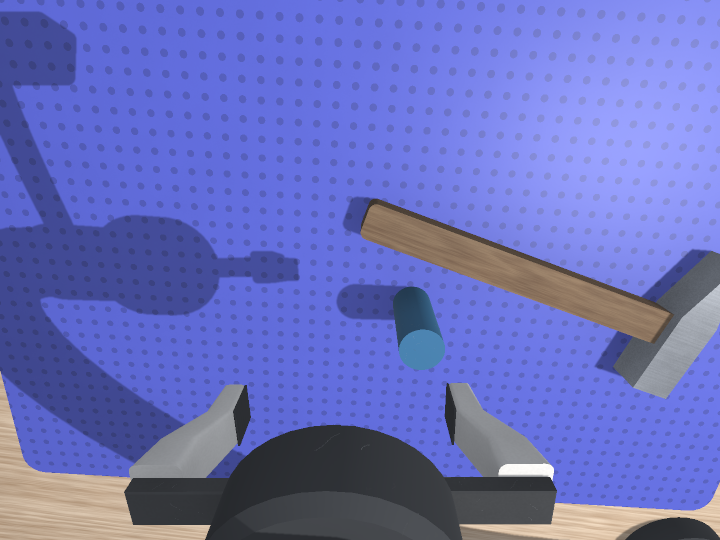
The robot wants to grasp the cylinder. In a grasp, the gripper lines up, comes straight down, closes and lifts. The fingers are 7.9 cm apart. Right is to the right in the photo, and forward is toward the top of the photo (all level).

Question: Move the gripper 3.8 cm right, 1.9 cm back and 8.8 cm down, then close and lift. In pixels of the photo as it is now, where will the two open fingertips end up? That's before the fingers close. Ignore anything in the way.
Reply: (351, 337) and (482, 335)

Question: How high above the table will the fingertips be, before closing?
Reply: 5.0 cm

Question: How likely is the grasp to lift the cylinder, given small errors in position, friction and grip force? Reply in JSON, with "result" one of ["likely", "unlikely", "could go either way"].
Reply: {"result": "likely"}
